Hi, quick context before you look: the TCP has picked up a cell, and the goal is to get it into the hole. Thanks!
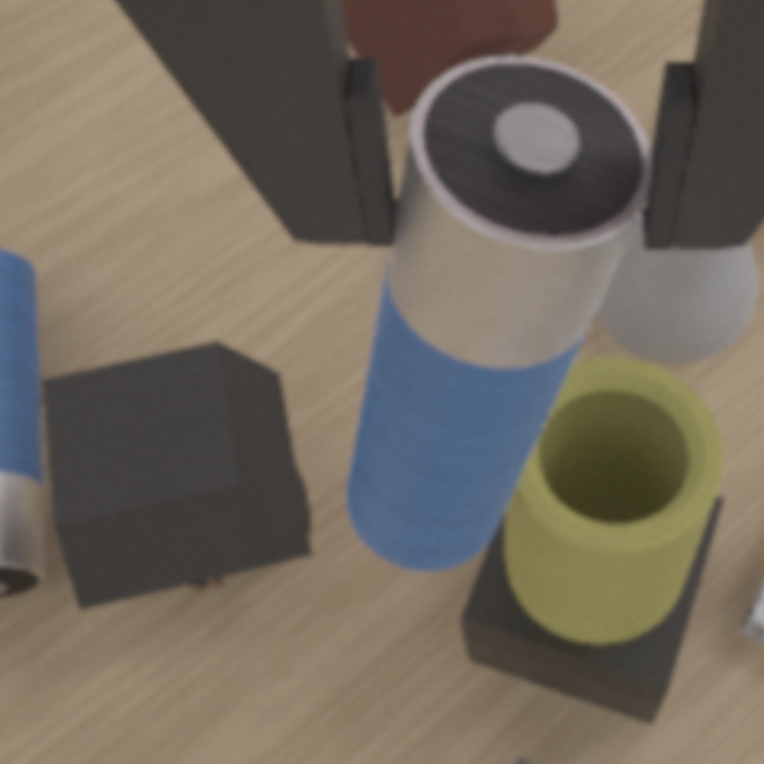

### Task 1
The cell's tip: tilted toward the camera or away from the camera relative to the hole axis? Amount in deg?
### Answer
Toward, 1 degree

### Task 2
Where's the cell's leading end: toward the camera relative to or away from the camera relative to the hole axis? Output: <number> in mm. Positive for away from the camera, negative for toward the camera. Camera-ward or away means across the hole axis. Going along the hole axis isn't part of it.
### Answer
-11.1

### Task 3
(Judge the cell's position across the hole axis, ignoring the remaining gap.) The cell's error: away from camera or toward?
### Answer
Toward the camera.

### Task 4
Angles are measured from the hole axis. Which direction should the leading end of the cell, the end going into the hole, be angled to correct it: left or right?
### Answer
right

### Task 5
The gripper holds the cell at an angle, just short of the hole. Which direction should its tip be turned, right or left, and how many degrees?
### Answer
Right, 11 degrees

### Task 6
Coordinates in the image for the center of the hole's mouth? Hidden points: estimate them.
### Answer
(614, 448)

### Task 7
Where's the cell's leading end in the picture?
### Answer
(424, 499)

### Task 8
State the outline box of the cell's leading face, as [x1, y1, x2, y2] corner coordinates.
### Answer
[345, 431, 500, 572]

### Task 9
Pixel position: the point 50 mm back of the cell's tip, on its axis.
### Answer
(491, 283)

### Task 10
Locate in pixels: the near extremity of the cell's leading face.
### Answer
(419, 572)

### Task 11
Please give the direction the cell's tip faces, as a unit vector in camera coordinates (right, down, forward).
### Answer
[-0.19, 0.49, 0.85]

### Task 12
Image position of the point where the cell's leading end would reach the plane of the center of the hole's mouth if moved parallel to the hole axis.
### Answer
(426, 515)
